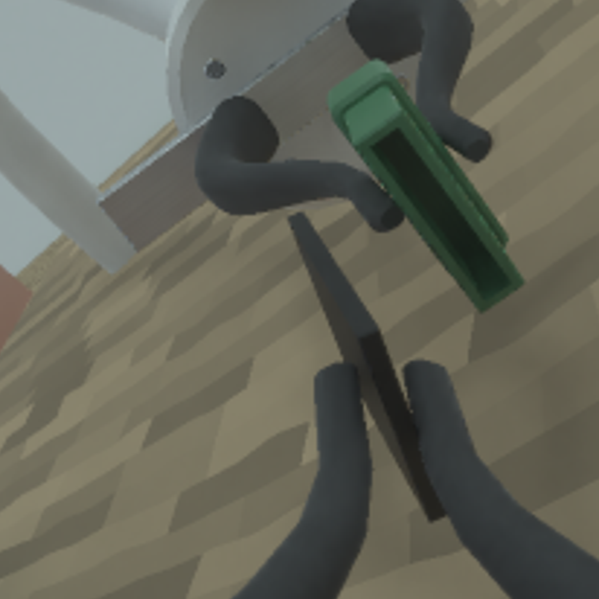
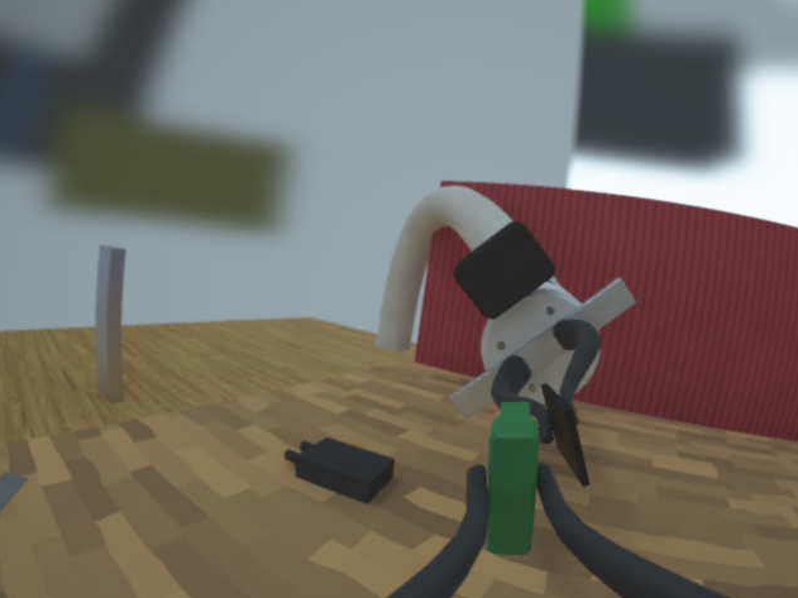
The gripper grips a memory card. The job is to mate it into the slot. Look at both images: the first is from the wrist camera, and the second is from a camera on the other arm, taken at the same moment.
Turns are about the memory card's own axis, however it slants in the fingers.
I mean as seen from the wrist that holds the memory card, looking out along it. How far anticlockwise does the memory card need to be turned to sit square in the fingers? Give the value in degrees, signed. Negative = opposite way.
-20
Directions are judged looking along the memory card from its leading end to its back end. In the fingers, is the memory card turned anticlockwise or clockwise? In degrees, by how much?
Clockwise, 20°
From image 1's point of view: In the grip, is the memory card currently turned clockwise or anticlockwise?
Anticlockwise
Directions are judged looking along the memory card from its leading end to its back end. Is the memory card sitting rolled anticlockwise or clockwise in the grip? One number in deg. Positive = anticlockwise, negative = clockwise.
-20
